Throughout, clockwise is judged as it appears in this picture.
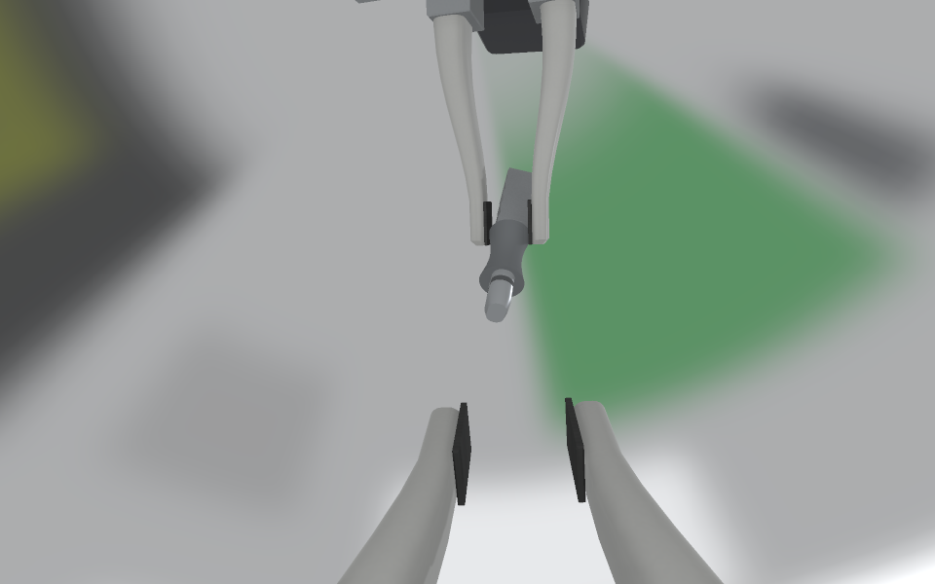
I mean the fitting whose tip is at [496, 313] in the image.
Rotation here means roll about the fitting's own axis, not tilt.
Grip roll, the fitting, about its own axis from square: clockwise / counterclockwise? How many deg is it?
20° clockwise
